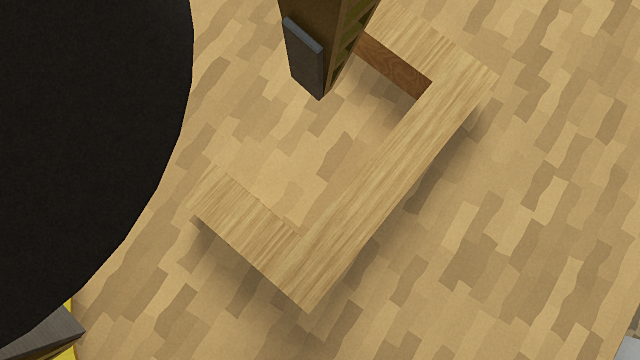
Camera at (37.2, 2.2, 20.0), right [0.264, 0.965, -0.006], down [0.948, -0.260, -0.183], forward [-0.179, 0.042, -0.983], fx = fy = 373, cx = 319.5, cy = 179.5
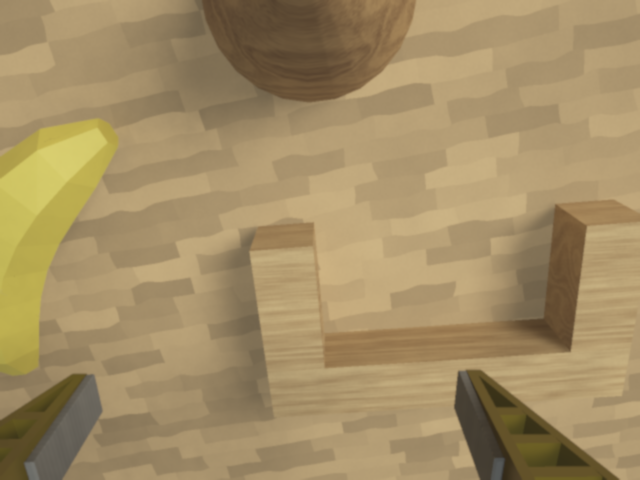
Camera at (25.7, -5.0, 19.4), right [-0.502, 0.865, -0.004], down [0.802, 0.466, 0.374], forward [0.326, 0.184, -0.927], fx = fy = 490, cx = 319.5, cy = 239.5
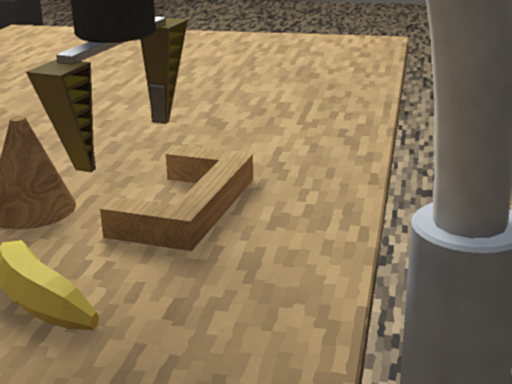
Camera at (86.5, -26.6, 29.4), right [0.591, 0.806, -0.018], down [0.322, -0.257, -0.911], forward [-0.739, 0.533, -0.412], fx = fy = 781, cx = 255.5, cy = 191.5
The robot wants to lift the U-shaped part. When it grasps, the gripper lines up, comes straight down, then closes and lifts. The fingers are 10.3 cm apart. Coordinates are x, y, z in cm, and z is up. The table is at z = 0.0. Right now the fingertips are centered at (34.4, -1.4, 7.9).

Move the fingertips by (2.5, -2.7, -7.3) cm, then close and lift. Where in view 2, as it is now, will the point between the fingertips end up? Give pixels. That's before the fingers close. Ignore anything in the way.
(209, 294)

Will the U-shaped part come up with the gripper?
Yes

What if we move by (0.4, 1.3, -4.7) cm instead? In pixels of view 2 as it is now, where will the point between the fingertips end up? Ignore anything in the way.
(311, 332)

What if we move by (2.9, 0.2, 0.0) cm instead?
(238, 460)
